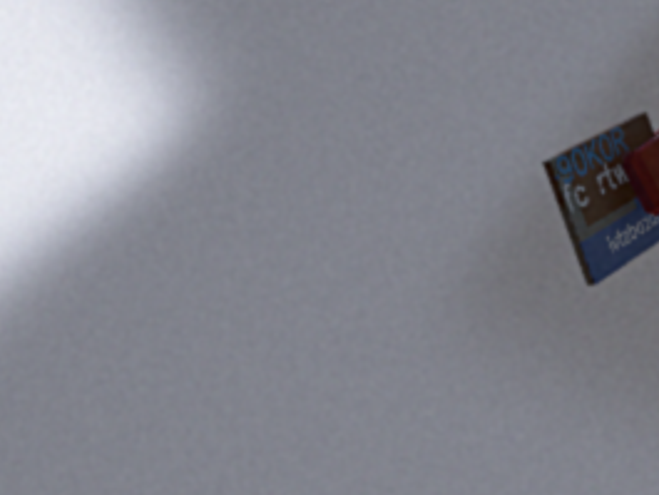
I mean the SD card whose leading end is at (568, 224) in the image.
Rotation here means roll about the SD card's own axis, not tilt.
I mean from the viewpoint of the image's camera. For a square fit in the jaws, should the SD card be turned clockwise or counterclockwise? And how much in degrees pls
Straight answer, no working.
13° counterclockwise
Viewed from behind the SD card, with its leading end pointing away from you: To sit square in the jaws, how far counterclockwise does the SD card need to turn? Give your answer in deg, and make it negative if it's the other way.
-13
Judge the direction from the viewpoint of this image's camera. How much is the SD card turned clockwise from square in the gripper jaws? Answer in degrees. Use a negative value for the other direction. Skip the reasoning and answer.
13
